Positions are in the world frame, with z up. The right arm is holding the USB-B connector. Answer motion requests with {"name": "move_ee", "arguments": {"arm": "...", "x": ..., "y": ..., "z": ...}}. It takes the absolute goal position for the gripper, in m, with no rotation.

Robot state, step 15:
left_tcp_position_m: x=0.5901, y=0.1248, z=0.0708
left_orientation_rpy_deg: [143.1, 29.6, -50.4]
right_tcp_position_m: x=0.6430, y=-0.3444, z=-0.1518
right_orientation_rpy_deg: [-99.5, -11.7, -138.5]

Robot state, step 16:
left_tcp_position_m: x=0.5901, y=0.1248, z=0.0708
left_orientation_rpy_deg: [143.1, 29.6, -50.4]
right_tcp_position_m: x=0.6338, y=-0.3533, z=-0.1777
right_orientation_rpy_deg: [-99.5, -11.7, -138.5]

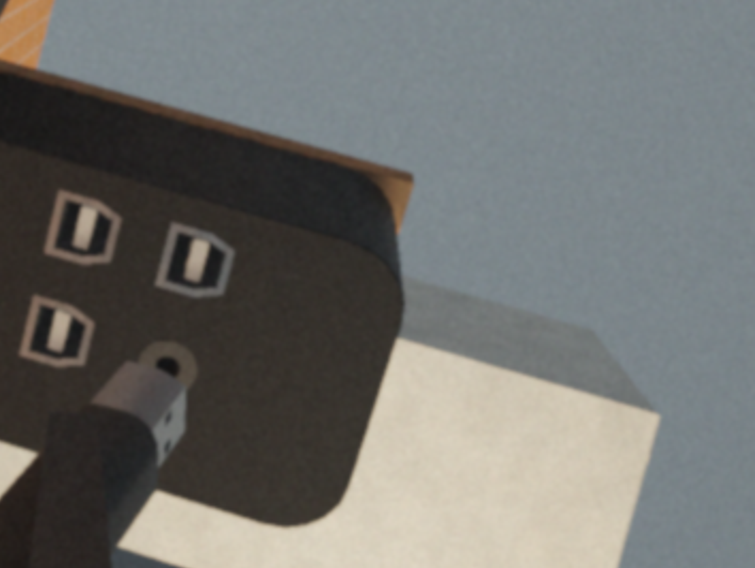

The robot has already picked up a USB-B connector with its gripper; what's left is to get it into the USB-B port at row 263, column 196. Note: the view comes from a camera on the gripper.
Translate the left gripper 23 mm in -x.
{"name": "move_ee", "arguments": {"arm": "left", "x": 0.5671, "y": 0.1248, "z": 0.0708}}
